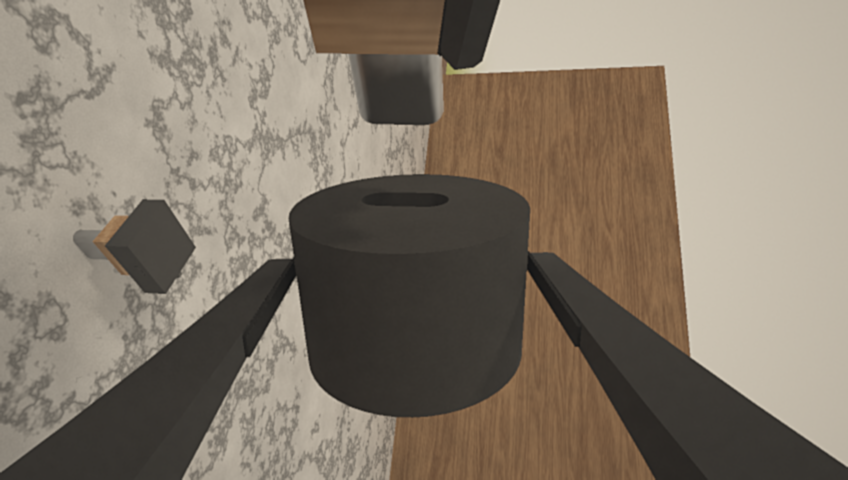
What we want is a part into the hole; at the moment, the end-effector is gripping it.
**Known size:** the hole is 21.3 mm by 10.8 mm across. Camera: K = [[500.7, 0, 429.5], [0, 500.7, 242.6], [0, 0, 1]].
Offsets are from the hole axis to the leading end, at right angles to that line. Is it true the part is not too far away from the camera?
Yes
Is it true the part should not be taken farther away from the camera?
No
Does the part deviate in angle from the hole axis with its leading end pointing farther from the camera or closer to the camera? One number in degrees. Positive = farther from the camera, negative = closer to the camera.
28
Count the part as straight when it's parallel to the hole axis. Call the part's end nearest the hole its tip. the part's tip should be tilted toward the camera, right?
yes
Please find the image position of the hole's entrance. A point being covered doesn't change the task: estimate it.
[405, 199]
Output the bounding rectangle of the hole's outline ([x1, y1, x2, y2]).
[361, 192, 448, 206]
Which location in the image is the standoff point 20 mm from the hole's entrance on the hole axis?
[401, 114]
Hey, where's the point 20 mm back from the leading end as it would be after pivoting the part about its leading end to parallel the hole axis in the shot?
[397, 14]
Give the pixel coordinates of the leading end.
[401, 113]
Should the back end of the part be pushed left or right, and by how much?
Right, 3°
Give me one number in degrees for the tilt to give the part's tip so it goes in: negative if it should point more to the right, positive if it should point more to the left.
+3°
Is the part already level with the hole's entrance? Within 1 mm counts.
no
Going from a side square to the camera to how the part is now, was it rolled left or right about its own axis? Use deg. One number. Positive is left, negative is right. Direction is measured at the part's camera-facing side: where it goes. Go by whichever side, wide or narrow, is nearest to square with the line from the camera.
11
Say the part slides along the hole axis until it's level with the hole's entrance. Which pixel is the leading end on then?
[405, 202]
